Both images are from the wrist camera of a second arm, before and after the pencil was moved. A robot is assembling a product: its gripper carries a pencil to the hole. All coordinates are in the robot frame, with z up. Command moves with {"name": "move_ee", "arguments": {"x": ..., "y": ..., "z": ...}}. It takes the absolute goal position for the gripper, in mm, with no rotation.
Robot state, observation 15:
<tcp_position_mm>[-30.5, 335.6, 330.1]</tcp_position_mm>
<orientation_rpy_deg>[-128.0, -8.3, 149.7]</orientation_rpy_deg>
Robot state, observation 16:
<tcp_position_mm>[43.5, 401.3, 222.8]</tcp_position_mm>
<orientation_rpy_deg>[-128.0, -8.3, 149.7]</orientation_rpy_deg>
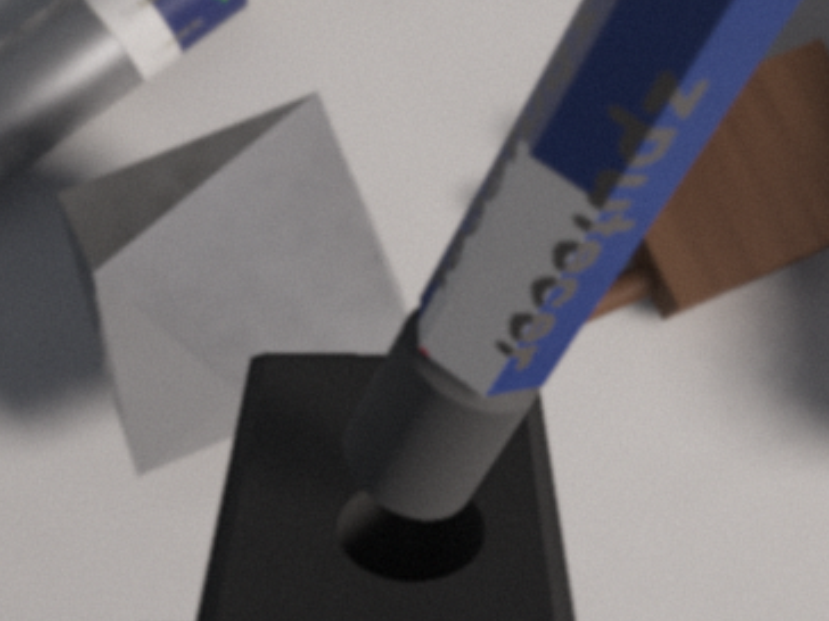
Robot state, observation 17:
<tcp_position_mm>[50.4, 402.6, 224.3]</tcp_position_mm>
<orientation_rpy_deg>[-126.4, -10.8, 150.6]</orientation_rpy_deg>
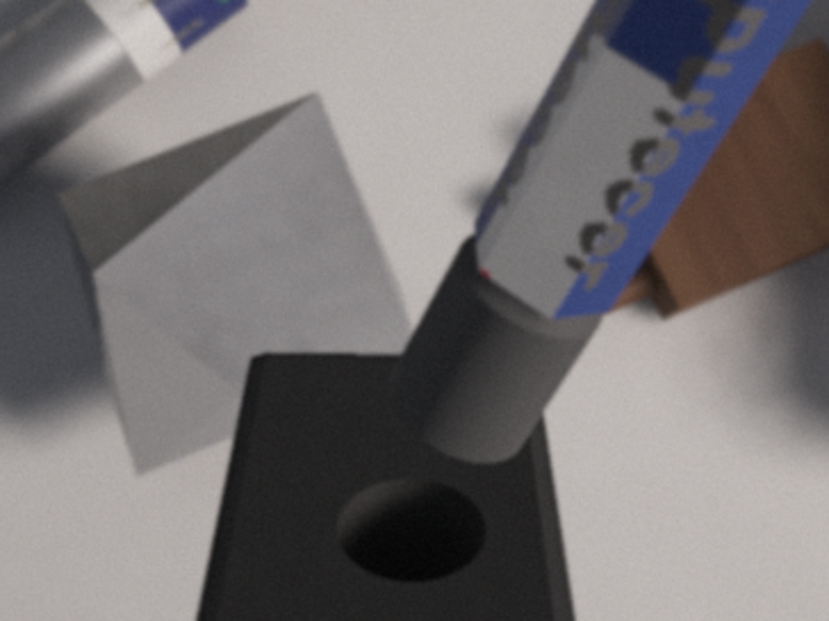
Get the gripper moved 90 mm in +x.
{"name": "move_ee", "arguments": {"x": 140.4, "y": 402.6, "z": 224.3}}

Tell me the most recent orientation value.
[-126.4, -10.8, 150.6]
